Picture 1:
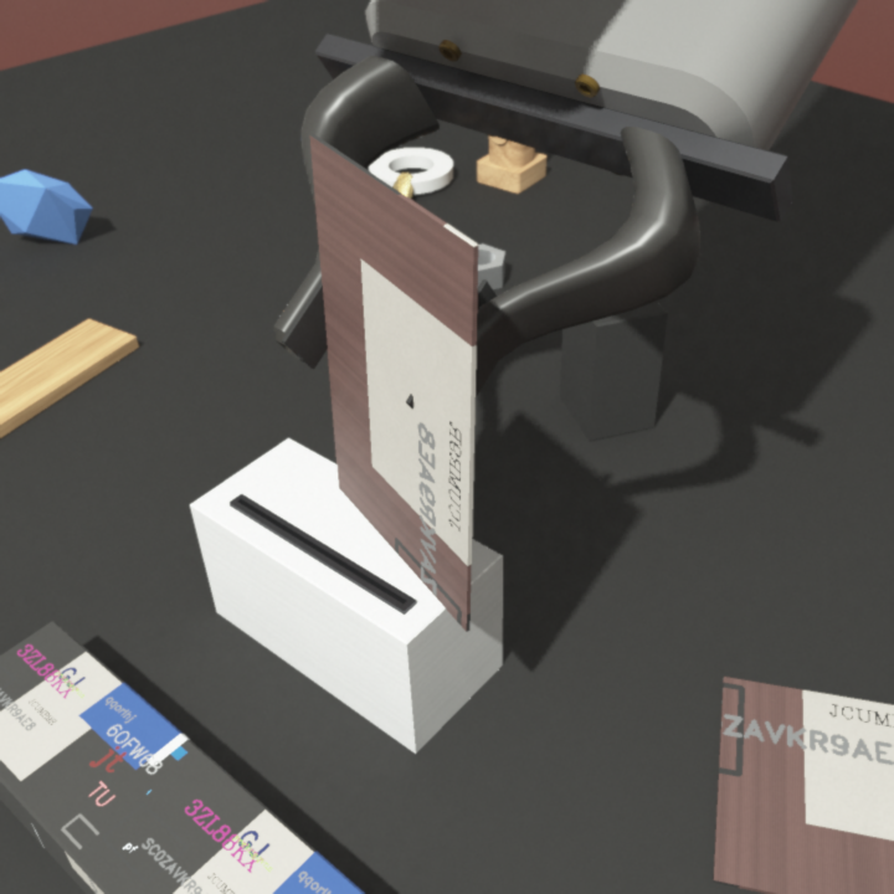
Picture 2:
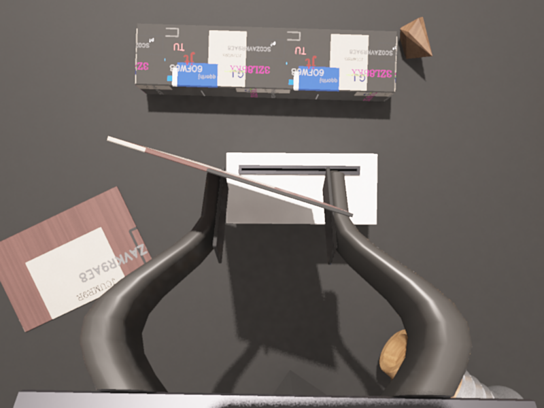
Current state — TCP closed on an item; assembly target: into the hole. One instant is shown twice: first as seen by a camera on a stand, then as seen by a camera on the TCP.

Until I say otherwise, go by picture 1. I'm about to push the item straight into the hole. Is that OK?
No. Tilt the item's rear end 2 degrees to the left, pivoting on its tip. Roll it 17 degrees anticlockwise, as seen from its rear end. Shift the item 18.1 mm to the left and 11.7 mm away from the viewer. Then guide it straight in.
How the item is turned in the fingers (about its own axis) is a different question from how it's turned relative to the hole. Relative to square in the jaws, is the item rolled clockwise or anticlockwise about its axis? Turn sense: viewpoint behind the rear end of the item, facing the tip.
Clockwise
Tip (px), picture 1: [399, 554]
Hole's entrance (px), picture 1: [317, 548]
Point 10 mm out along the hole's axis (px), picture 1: [312, 516]
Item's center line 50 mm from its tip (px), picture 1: [392, 363]
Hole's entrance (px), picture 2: [299, 169]
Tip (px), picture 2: [254, 181]
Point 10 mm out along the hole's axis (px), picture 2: [301, 167]
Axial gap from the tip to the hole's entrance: 6.2 mm
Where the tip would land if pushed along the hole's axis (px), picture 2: [255, 181]
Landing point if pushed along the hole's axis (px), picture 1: [400, 574]
